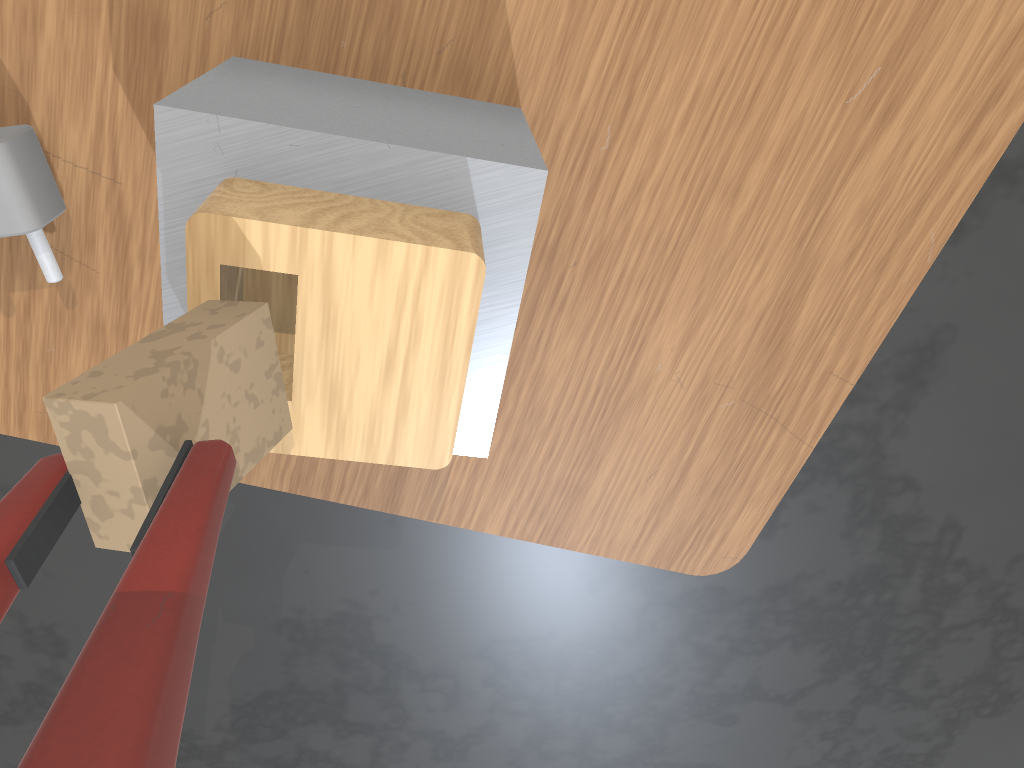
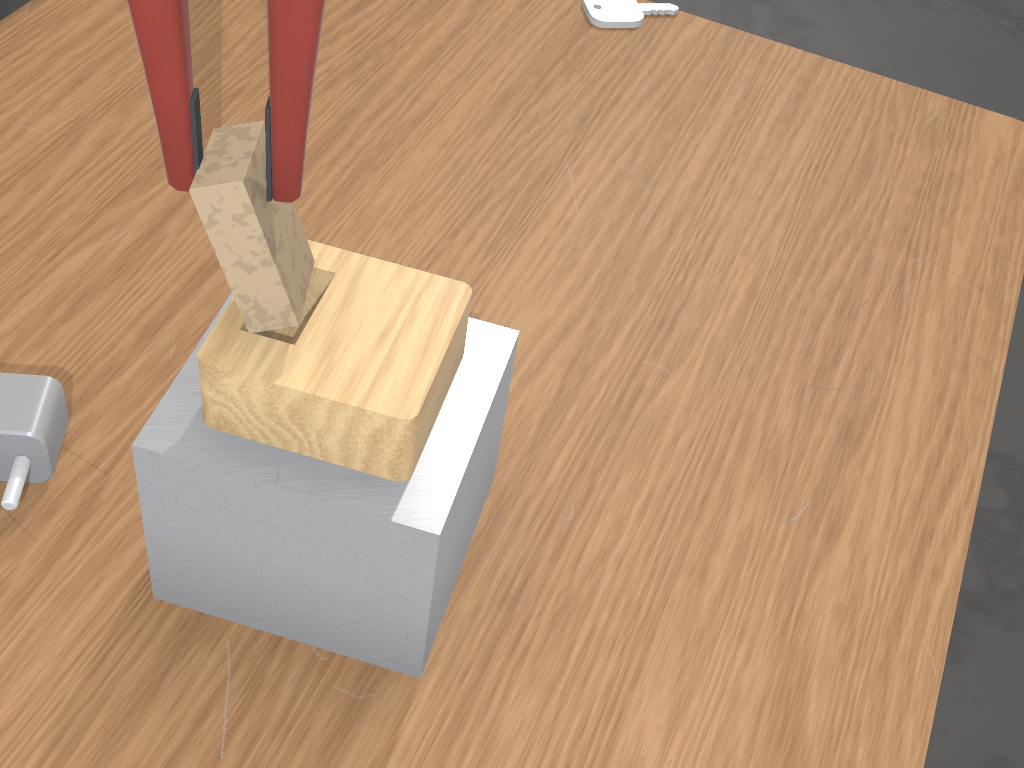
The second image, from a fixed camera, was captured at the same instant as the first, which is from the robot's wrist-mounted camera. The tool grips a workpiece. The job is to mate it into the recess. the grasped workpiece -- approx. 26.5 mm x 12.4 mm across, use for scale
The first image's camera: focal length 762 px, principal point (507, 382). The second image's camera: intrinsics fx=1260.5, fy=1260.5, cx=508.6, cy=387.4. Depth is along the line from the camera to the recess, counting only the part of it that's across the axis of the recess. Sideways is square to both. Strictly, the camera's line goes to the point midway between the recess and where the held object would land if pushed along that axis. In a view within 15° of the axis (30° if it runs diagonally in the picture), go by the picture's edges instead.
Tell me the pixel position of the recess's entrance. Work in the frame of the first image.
(257, 336)
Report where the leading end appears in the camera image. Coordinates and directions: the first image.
(252, 365)
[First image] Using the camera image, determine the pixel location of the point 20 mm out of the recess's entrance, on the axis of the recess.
(233, 389)
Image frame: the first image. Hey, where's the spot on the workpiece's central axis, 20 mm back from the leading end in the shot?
(189, 414)
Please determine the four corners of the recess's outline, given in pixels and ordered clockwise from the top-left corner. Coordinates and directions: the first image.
(220, 264), (298, 275), (291, 401), (220, 393)
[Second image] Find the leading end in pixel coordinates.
(283, 296)
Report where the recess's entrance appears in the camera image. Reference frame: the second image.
(289, 300)
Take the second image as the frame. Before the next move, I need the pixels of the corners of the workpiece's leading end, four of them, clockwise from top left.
(268, 268), (314, 261), (299, 326), (249, 333)
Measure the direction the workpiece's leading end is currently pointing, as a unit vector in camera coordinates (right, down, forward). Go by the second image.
[0.19, 0.74, 0.64]
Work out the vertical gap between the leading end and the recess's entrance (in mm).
4.7 mm
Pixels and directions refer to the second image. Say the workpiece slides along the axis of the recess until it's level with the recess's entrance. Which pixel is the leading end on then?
(283, 310)
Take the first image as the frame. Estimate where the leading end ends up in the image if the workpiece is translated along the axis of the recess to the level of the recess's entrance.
(257, 354)
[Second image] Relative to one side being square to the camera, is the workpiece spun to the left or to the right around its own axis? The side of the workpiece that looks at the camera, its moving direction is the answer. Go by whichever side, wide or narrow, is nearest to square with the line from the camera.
left
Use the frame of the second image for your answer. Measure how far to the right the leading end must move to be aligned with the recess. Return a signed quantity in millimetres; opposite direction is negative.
1.5
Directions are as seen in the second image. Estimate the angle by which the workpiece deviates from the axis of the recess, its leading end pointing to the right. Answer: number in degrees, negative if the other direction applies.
17
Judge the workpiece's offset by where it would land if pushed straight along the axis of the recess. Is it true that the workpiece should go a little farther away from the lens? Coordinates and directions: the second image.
Yes
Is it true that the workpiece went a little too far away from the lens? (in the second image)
No
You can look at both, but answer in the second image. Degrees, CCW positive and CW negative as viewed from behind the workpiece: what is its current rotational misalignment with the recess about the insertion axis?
14°
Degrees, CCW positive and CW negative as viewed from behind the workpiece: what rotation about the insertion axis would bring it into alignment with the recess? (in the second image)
-14°
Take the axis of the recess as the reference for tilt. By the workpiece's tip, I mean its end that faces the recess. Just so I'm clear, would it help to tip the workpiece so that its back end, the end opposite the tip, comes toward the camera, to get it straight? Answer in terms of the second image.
Yes
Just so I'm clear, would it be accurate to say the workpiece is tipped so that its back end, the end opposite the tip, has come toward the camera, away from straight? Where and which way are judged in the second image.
No
